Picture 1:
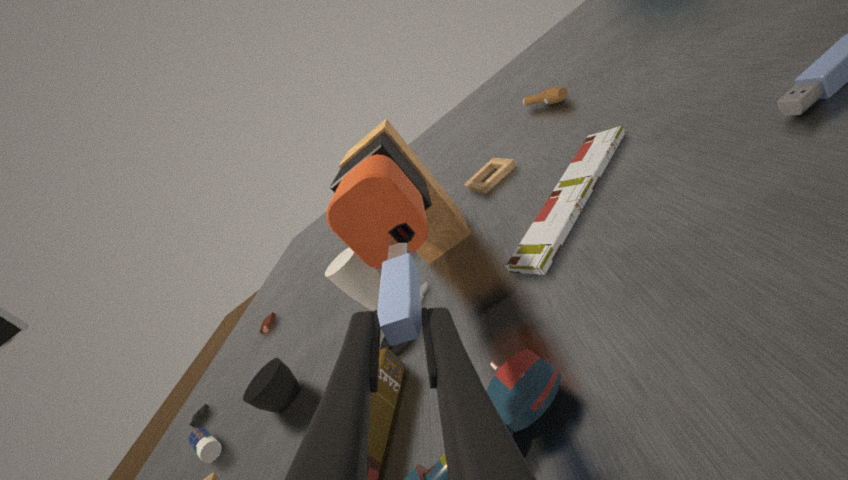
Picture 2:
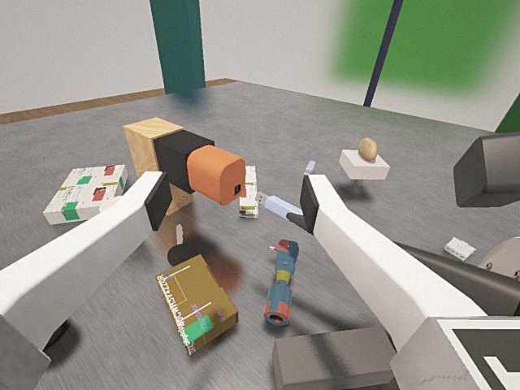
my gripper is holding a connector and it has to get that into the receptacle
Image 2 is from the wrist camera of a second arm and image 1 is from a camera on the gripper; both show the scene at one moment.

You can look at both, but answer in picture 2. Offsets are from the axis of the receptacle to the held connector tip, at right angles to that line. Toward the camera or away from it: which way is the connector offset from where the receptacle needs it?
Toward
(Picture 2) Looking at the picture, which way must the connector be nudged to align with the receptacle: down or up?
Down
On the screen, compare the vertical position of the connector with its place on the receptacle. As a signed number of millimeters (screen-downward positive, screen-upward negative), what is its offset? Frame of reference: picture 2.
-2.7 mm
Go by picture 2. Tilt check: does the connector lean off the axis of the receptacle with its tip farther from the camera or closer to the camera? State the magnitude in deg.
1° farther
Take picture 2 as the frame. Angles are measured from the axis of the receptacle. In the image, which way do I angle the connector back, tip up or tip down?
Tip down
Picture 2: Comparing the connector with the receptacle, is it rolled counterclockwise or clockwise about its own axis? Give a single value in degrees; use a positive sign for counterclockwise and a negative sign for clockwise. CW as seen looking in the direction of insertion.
-18
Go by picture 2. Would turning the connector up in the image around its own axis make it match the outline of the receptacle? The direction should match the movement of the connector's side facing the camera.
No
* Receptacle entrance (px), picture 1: [402, 233]
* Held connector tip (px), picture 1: [401, 251]
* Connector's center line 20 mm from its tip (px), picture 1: [400, 279]
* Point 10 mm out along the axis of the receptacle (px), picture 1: [403, 243]
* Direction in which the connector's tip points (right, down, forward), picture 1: [-0.04, -0.45, 0.89]
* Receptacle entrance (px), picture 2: [237, 189]
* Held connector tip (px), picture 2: [257, 195]
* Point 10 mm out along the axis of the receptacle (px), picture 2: [246, 193]
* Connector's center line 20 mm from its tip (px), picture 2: [276, 205]
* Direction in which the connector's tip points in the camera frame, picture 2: [-0.77, -0.41, 0.49]
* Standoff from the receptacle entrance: 22.9 mm
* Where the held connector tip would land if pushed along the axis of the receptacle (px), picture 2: [238, 186]
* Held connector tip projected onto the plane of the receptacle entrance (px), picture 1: [400, 228]
